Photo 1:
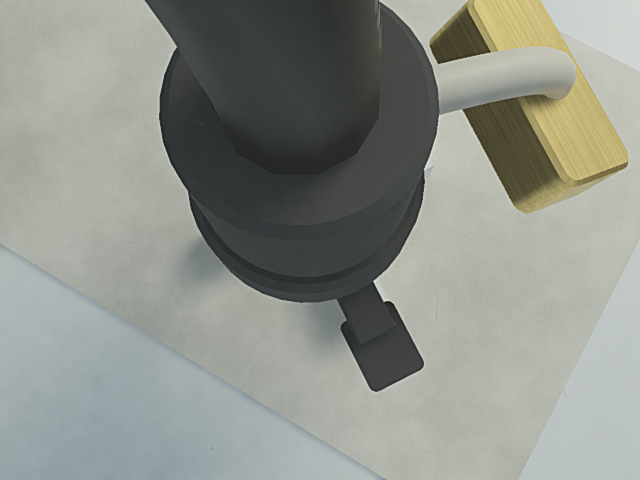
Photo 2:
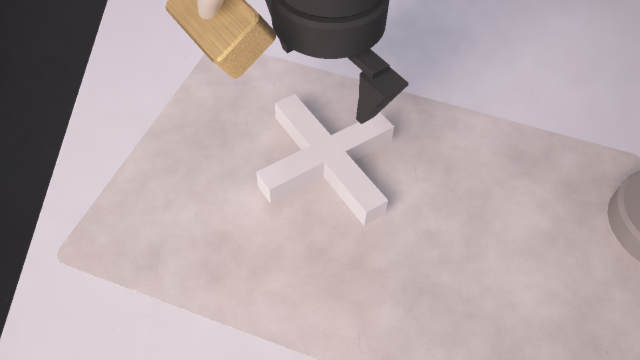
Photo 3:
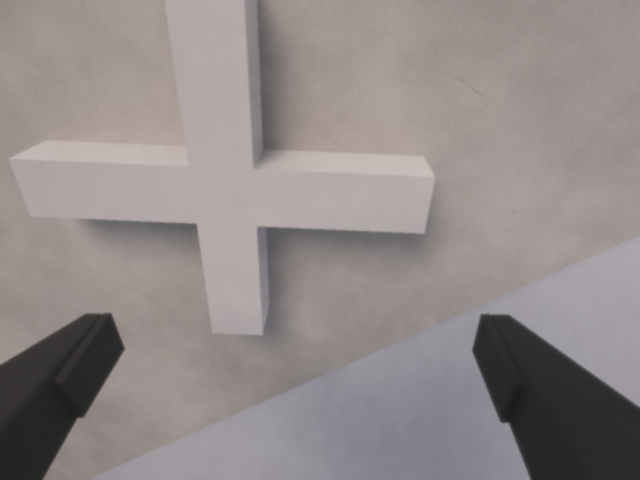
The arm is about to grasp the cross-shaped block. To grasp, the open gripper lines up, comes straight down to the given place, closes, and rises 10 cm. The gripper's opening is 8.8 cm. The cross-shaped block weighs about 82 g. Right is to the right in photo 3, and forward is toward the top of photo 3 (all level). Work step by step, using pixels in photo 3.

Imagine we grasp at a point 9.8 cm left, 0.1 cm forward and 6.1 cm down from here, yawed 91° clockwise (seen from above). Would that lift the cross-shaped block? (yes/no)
Open fingertips: (87, 299) and (5, 89)
Their height above the table: 0.2 cm
Way in: clear.
The fingers overlap it by 1.7 cm from their tips.
They only catch its edge, so the first finger pushes it aside.
Answer: no
